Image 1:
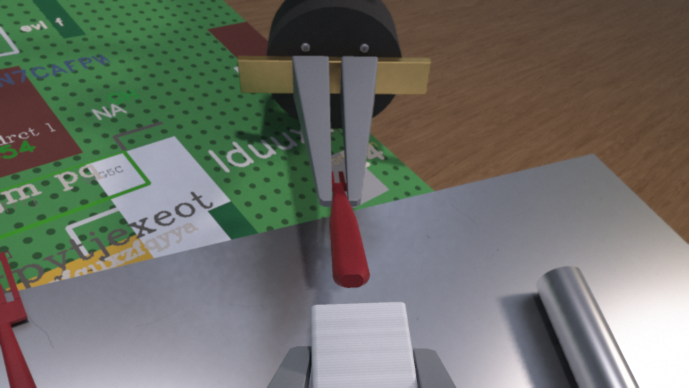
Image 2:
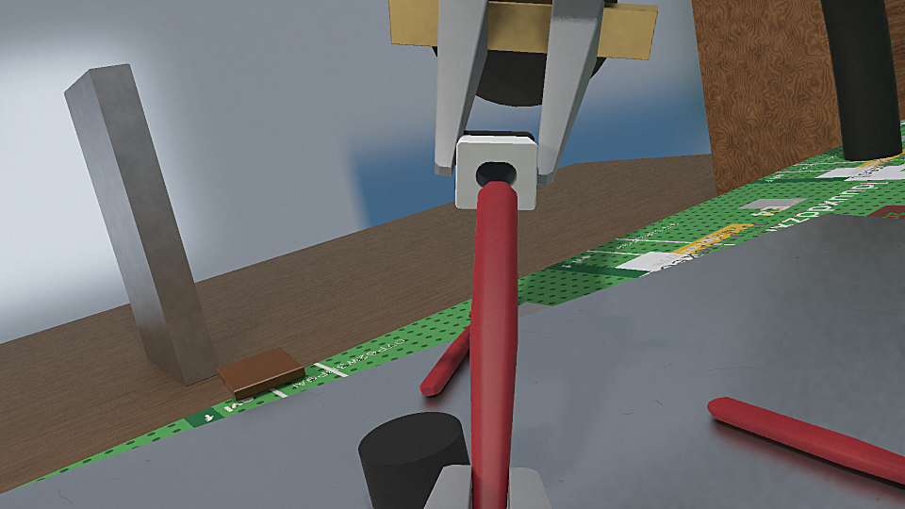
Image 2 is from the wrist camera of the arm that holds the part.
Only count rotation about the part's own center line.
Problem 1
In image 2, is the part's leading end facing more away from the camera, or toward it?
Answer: away
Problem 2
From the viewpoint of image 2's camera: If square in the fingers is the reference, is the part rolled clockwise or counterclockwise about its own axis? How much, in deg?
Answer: clockwise, 1.4°
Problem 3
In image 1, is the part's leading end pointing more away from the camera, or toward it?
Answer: toward
